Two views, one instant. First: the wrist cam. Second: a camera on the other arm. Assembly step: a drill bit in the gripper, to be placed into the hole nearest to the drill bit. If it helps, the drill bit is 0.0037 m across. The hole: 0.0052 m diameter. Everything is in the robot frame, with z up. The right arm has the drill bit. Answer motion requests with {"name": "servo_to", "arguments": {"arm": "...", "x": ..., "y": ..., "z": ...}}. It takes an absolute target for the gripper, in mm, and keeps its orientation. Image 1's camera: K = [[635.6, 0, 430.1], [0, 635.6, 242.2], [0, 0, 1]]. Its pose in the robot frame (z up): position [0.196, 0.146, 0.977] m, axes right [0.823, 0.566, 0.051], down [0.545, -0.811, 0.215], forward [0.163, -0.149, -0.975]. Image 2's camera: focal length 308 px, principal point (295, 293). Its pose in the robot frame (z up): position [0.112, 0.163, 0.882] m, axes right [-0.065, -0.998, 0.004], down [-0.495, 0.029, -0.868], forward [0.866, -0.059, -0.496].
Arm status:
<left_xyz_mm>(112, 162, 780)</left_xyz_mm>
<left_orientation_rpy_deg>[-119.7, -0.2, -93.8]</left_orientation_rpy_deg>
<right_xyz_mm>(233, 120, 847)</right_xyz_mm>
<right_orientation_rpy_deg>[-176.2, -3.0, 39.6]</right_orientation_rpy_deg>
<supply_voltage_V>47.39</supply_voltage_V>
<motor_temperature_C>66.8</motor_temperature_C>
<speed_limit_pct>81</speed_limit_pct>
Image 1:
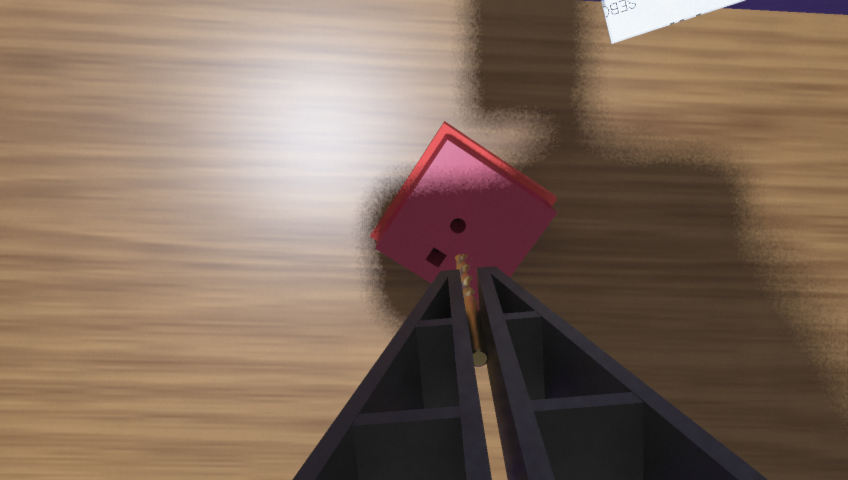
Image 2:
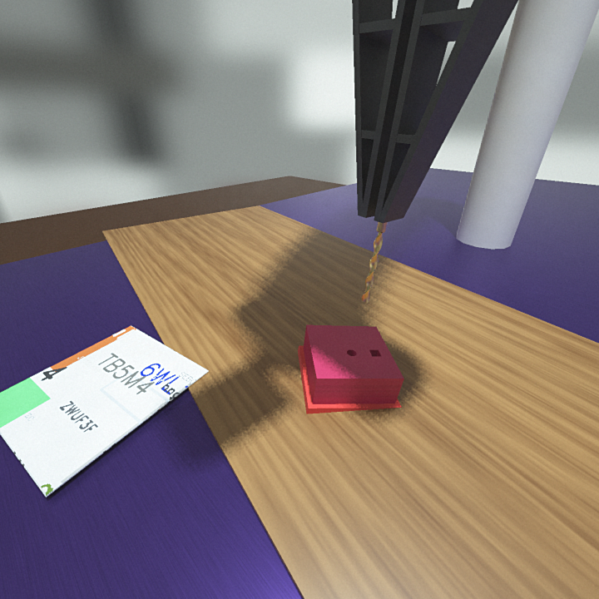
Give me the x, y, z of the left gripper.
(112, 162, 780)
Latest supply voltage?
47.39 V
